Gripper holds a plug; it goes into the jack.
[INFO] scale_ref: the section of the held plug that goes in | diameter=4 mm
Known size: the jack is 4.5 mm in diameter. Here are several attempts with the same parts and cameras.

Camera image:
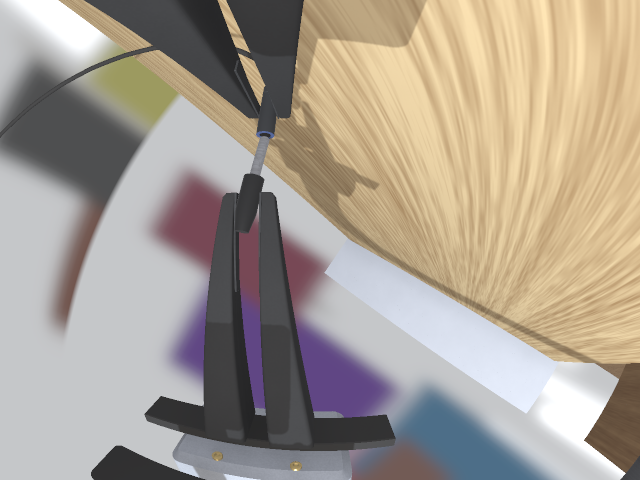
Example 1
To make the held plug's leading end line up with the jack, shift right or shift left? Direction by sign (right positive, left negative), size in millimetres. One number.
0
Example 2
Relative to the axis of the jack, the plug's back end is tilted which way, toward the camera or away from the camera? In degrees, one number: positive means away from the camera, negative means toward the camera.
-7
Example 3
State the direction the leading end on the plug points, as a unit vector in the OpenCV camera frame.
[0.15, -0.97, 0.19]

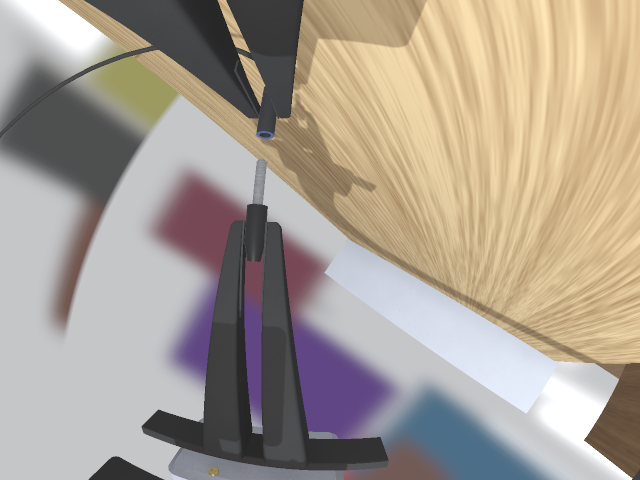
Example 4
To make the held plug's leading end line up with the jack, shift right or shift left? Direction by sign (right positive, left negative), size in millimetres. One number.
0
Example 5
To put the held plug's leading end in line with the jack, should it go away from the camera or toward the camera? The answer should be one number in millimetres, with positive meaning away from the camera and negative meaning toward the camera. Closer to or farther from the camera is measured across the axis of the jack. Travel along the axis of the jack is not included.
0
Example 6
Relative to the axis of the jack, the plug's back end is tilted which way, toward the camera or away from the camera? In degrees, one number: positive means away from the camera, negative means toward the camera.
0
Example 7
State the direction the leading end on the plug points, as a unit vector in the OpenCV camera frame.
[0.05, -1.00, 0.03]

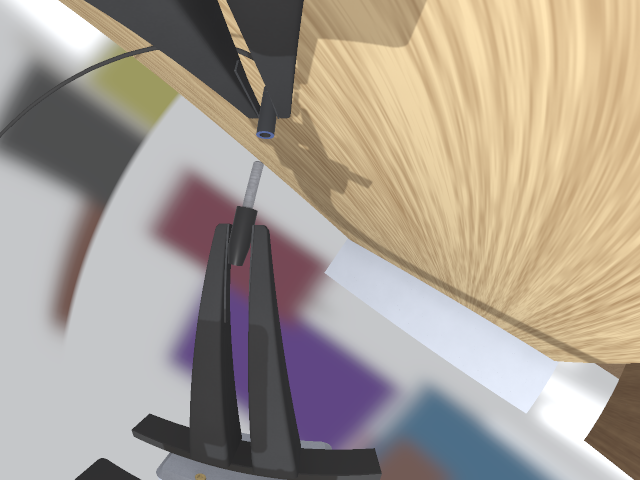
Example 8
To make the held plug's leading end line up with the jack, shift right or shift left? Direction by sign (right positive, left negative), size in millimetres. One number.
1
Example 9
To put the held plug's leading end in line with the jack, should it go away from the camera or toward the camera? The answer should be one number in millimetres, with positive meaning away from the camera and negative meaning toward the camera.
3
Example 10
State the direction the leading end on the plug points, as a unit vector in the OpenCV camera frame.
[0.20, -0.98, 0.04]
